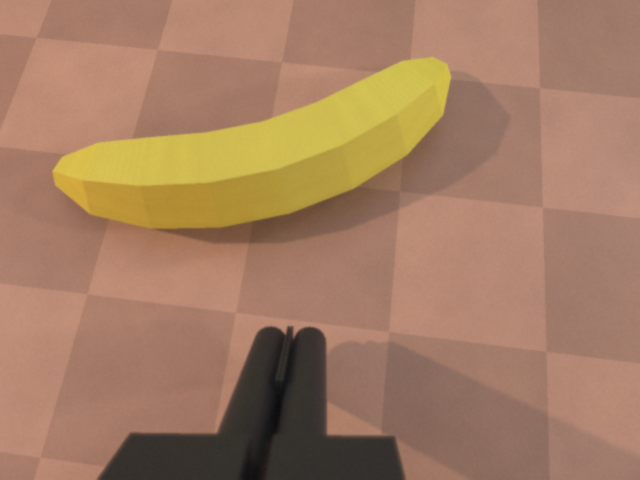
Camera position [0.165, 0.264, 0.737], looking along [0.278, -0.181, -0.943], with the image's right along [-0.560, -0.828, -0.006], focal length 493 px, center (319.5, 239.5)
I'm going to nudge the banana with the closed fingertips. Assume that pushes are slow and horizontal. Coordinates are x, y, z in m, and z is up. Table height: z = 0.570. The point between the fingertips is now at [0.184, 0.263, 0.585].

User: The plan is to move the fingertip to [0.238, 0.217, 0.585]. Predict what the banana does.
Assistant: It slides, and turns counterclockwise by about 20° (seen from above).
